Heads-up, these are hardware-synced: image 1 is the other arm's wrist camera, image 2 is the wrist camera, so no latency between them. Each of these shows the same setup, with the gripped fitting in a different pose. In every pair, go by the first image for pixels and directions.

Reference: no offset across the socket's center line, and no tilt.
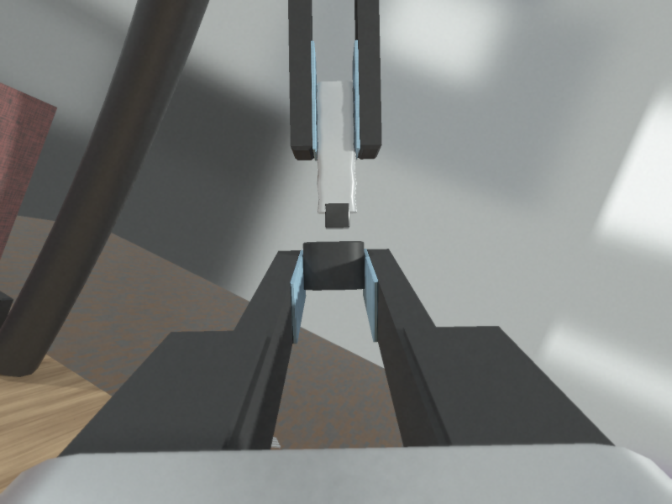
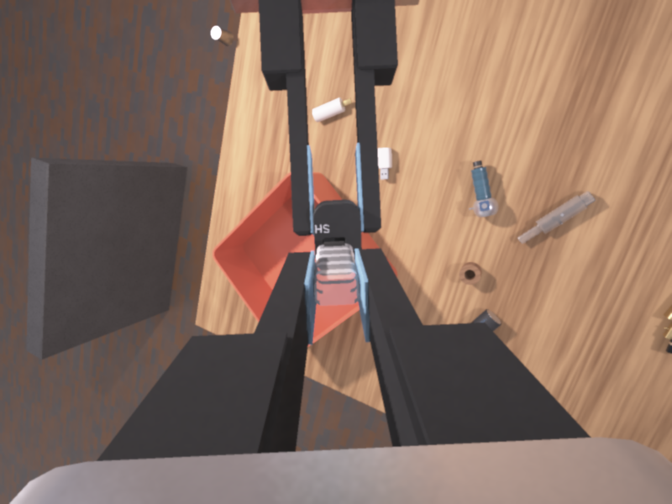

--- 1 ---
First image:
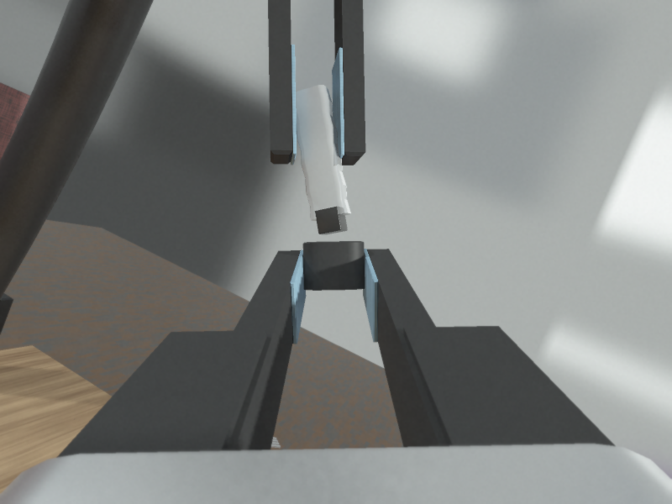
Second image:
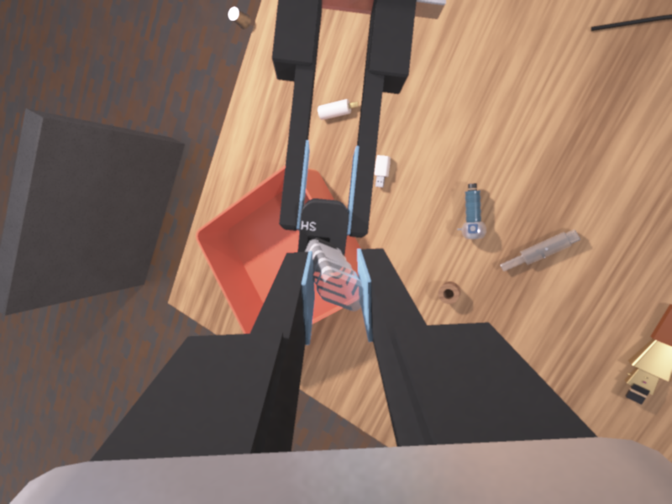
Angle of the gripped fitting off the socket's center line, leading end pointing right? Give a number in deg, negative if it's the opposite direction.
9
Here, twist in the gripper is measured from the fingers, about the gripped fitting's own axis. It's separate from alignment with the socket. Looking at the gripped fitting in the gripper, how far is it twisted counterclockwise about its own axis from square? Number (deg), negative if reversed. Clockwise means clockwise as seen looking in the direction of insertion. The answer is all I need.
-27
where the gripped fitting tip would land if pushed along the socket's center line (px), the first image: (333, 243)
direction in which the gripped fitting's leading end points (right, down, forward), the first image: [0.17, 0.99, -0.02]

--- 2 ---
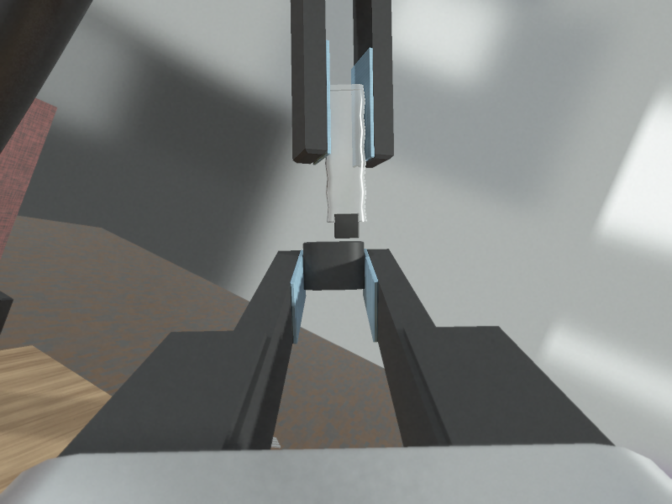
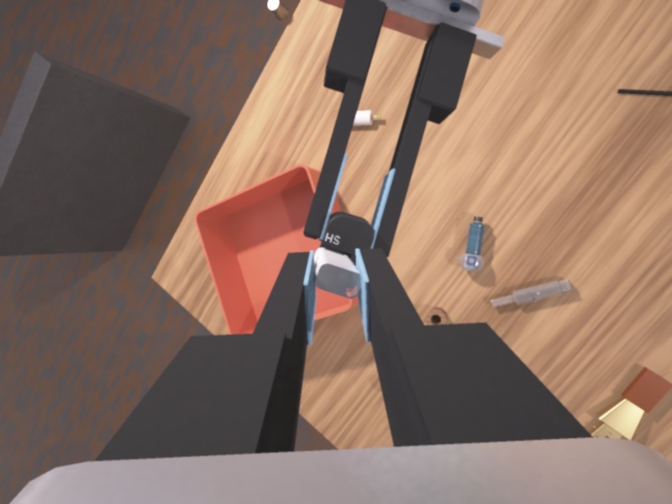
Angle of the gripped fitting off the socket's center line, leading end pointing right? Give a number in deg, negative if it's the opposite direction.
0
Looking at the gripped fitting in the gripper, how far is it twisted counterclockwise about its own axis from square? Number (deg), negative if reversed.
-21
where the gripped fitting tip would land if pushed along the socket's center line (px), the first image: (347, 243)
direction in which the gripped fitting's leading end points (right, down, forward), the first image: [0.02, 0.99, 0.12]

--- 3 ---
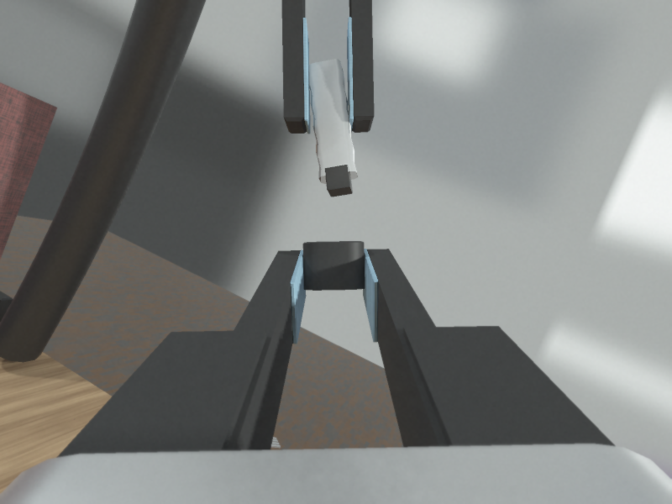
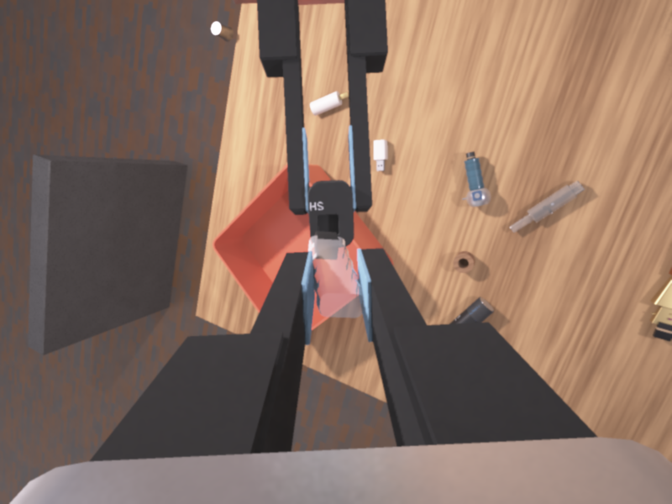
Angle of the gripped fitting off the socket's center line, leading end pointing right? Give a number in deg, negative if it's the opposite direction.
6
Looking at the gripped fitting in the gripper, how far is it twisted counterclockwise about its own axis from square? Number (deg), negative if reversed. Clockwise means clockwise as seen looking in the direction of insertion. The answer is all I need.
-9
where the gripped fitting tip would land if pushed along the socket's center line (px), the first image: (341, 243)
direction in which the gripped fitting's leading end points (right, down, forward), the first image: [0.12, 0.98, -0.19]

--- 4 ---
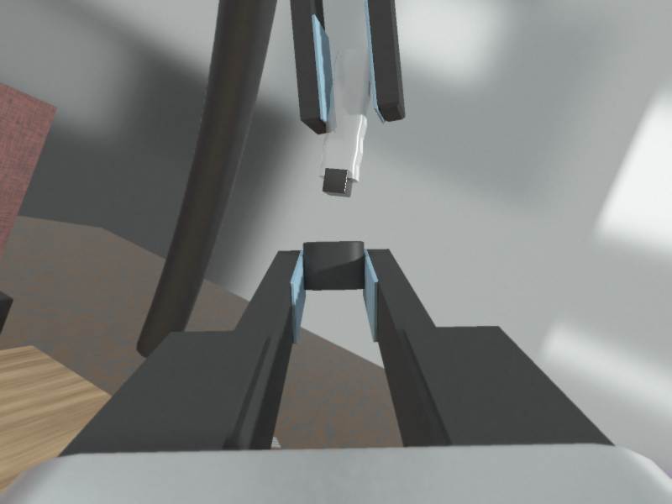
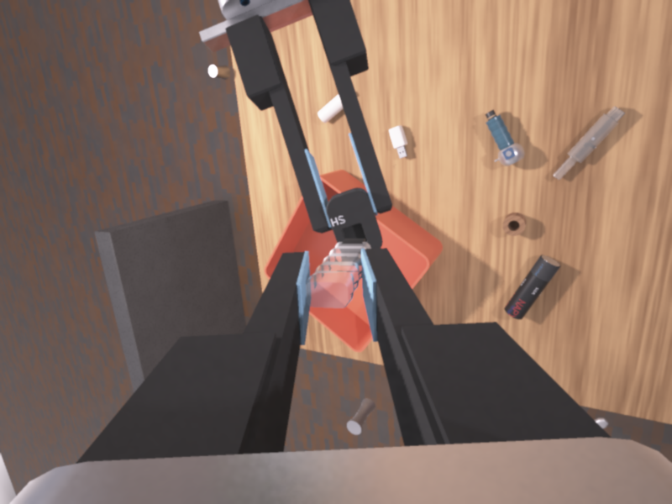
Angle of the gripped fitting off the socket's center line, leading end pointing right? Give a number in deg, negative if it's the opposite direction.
-9
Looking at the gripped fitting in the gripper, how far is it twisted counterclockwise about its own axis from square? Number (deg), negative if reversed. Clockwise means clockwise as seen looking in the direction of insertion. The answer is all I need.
0
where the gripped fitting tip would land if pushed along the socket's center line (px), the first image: (337, 243)
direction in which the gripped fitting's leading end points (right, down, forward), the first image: [-0.14, 0.99, 0.00]

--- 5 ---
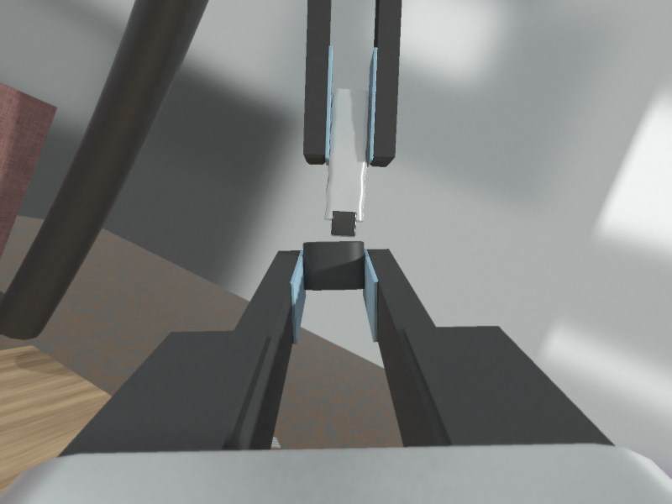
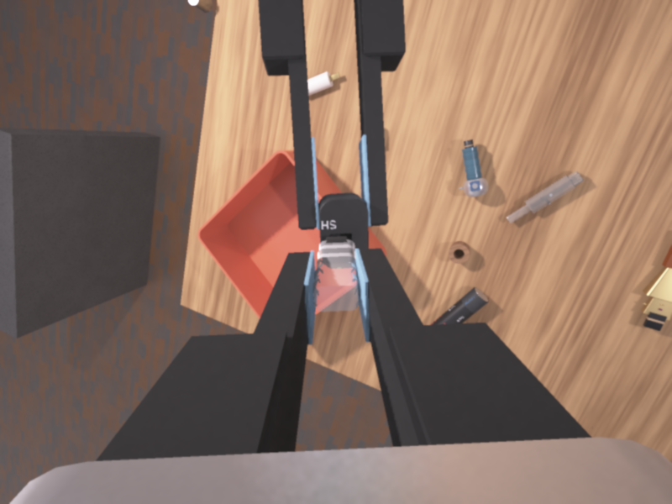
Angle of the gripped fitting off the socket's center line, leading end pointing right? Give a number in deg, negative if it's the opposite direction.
-4
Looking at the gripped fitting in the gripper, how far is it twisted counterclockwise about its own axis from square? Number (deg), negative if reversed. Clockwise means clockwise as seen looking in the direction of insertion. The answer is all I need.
0
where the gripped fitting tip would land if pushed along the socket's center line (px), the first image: (343, 243)
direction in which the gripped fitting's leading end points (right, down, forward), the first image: [-0.06, 1.00, -0.02]
